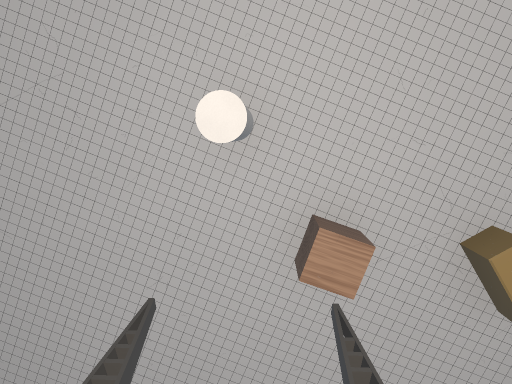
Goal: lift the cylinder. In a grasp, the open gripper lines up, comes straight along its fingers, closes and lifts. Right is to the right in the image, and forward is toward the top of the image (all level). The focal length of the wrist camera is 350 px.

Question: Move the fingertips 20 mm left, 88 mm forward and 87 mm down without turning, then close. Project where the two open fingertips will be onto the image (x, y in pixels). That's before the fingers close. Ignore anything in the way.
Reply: [161, 109] and [279, 110]

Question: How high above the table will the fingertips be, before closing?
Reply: 62 mm

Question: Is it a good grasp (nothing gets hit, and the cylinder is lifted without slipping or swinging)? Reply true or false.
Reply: true

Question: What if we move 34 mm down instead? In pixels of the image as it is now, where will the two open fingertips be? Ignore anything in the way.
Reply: [175, 272] and [320, 276]

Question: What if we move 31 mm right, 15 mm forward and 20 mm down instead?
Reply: [230, 255] and [390, 259]

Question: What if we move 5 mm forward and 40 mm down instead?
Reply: [178, 259] and [318, 263]
